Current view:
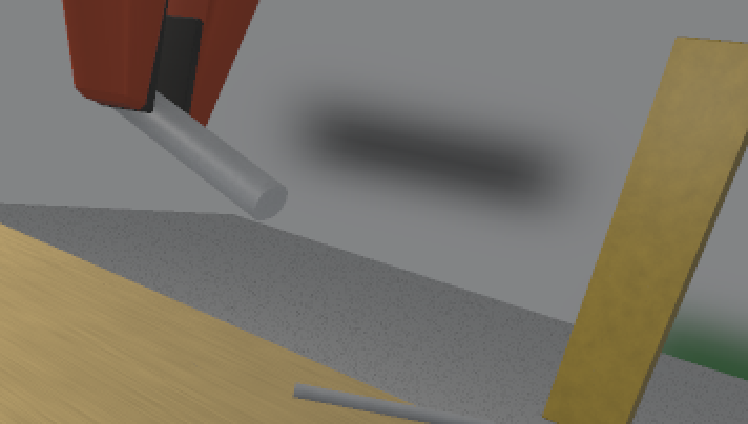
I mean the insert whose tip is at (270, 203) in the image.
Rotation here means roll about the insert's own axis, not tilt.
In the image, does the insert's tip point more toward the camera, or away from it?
toward
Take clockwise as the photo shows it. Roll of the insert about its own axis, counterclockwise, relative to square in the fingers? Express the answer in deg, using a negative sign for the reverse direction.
24
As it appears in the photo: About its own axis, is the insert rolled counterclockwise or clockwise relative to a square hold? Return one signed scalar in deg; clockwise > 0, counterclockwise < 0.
-24
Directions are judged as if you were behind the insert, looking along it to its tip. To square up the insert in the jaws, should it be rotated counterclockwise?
yes
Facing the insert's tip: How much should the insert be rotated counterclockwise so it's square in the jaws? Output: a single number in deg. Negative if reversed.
-24
